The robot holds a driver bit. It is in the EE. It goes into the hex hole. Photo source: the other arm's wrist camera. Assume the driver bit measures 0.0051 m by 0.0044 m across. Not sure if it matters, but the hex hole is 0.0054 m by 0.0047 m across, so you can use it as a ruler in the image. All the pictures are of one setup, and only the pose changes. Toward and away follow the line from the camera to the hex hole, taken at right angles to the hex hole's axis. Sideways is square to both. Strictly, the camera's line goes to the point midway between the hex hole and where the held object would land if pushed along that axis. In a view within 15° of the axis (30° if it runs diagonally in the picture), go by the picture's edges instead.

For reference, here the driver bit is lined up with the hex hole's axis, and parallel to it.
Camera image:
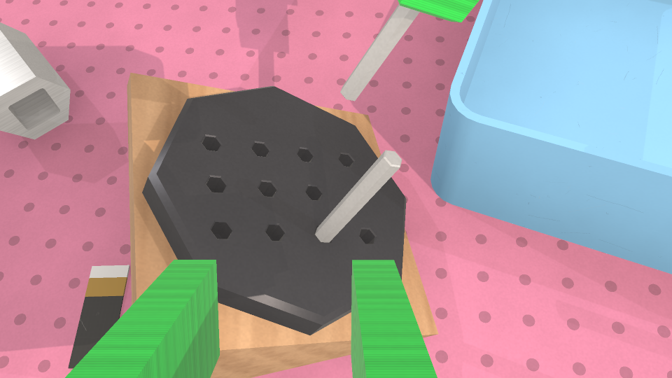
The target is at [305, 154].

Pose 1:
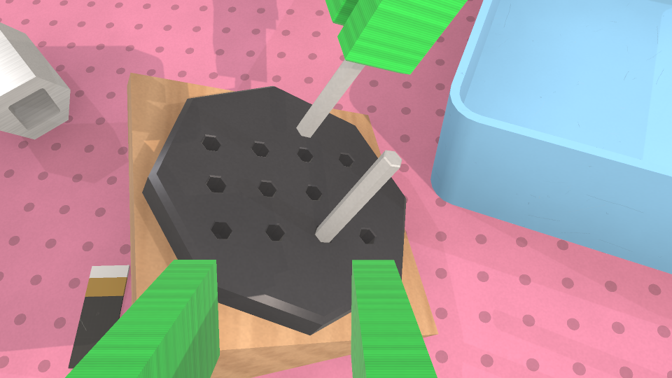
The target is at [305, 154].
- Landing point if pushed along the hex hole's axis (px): [282, 164]

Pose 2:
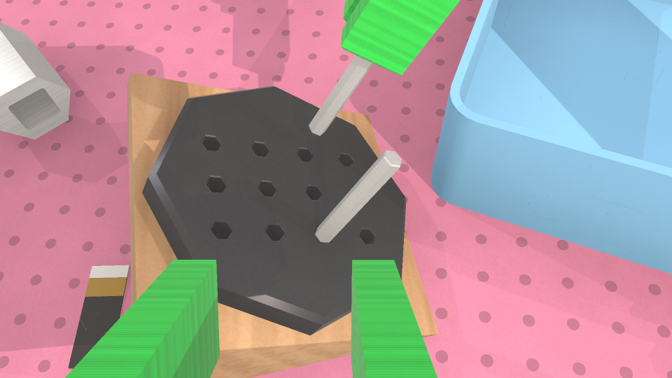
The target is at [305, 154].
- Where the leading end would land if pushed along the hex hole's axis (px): [304, 146]

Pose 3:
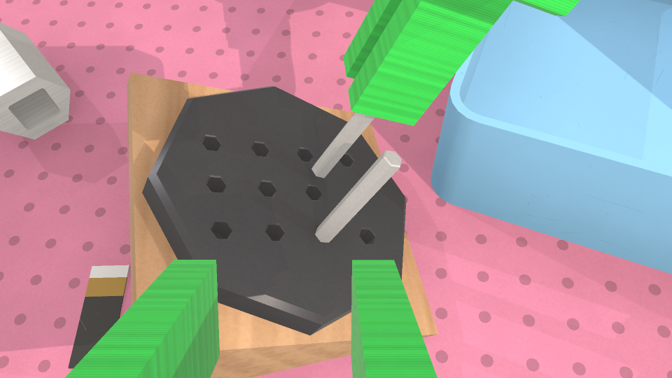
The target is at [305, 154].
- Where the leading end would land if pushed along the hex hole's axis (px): [315, 176]

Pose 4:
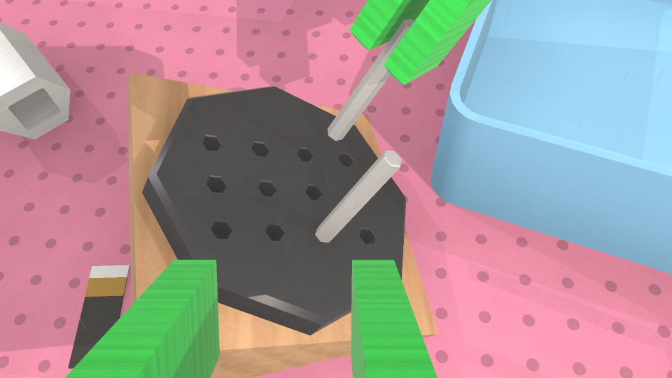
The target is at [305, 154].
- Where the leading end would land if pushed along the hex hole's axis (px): [317, 157]

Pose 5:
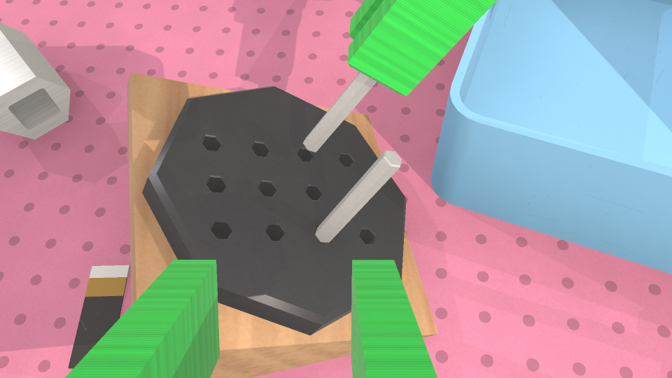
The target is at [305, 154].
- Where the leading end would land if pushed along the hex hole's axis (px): [299, 161]

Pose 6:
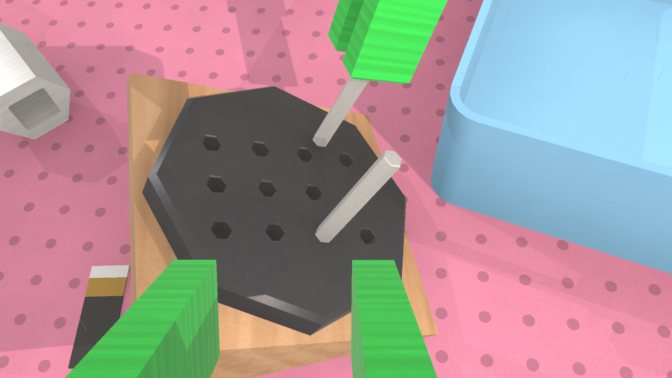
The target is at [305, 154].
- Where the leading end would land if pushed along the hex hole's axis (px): [317, 144]

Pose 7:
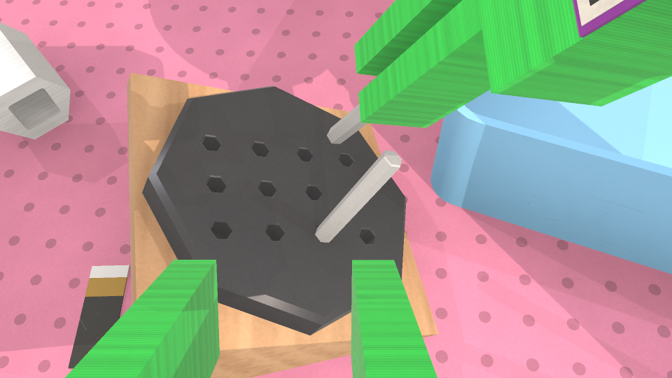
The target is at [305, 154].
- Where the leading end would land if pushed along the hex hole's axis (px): [315, 162]
